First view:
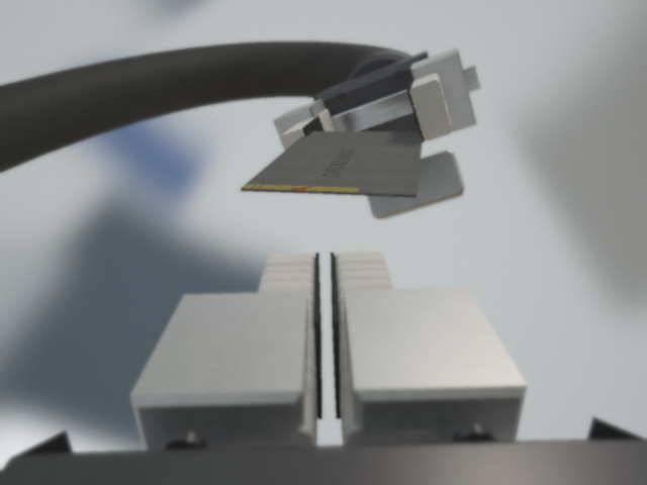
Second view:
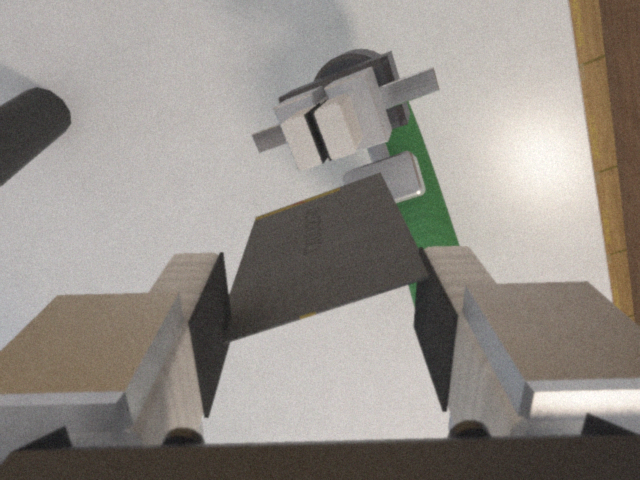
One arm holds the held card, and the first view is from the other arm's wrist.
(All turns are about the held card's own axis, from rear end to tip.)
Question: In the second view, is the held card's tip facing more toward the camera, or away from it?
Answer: Away

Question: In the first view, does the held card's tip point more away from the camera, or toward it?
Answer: Toward

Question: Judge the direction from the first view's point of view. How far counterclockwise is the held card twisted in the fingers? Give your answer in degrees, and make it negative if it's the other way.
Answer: -19

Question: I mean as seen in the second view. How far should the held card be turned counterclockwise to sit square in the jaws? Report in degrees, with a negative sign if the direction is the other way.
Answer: -19
